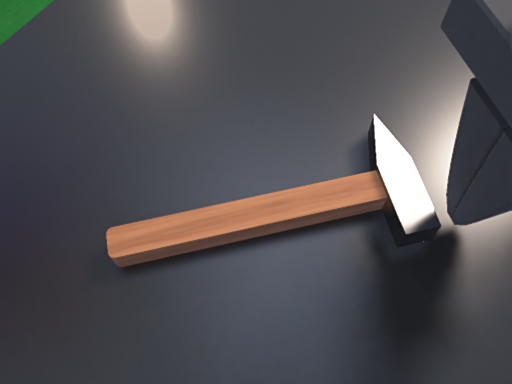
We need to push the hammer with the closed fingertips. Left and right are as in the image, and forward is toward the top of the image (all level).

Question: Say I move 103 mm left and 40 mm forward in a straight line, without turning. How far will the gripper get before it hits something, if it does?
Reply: About 13 mm
